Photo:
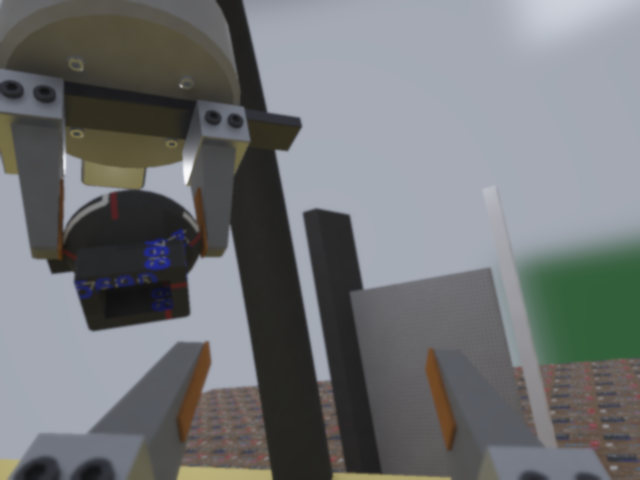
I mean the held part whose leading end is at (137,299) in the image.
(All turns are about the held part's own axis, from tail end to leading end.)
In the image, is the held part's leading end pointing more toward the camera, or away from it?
Toward
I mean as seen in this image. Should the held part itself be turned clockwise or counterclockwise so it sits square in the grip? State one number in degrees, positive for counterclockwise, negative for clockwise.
-11
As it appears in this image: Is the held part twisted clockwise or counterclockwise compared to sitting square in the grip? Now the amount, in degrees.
Counterclockwise, 11 degrees
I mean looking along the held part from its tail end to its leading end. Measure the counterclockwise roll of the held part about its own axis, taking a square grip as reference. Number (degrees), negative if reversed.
-11
